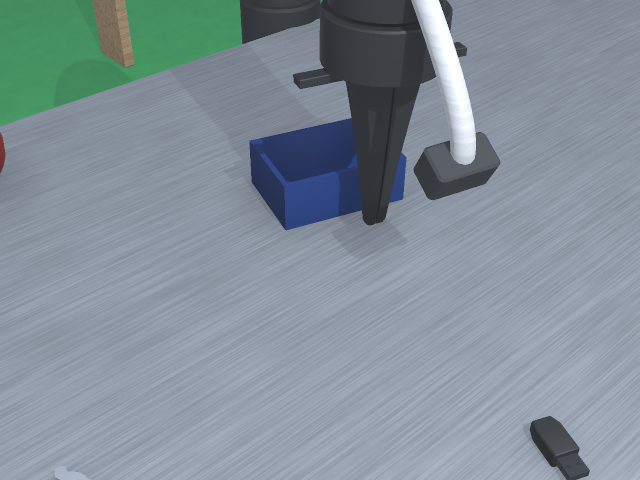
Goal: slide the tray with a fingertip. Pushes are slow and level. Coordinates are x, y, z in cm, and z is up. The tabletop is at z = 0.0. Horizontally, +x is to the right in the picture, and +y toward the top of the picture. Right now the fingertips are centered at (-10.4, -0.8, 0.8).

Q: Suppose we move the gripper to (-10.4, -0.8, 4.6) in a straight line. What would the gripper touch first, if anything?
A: Nothing
